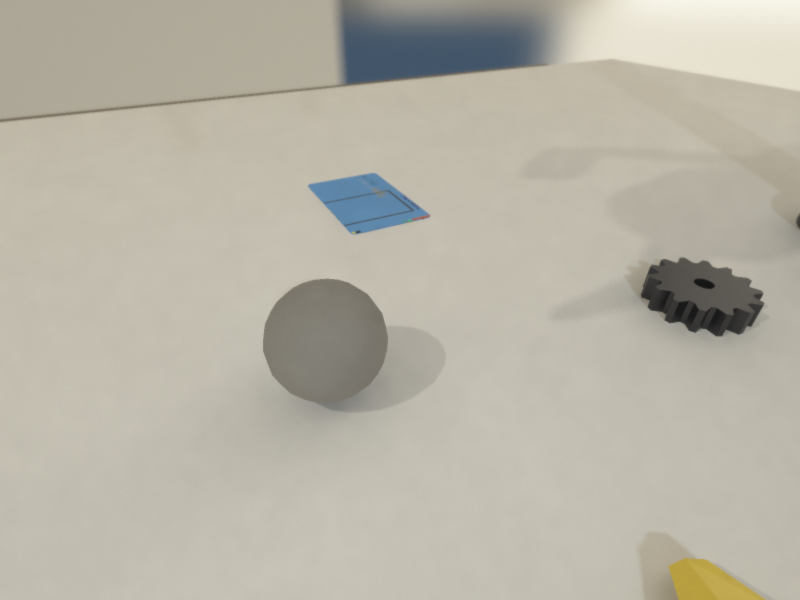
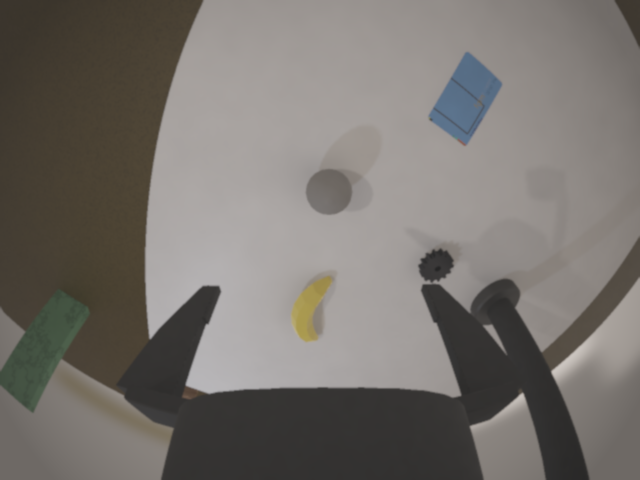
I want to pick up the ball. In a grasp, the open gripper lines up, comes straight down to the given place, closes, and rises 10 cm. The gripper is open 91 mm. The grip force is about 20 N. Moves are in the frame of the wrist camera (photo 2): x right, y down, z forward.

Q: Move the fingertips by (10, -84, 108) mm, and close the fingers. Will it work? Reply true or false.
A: false
